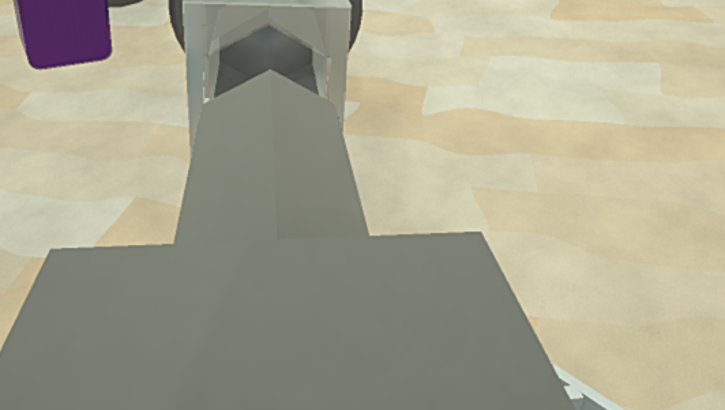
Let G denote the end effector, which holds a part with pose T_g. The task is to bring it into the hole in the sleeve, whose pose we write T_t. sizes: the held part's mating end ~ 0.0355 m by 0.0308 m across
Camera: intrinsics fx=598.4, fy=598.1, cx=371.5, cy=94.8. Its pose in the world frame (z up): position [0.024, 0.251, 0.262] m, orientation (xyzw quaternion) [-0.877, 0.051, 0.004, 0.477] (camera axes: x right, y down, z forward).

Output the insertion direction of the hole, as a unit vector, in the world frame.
[-0.09, 0.99, -0.13]
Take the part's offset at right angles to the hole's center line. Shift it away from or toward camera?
Toward
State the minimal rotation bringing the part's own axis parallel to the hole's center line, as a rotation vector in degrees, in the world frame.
[0, 0, 0]
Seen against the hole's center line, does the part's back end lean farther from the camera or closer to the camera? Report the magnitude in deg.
0.0 deg
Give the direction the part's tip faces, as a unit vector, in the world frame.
[-0.09, 0.99, -0.13]
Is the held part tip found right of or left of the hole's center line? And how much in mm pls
0 mm
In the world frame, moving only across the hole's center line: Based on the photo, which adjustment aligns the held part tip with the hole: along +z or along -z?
+z
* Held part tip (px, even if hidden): (269, 136)
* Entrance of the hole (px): (268, 89)
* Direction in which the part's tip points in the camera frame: [-0.17, -0.41, 0.89]
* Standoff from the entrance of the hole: 20 mm
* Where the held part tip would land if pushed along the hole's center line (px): (268, 100)
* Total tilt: 0.1 deg
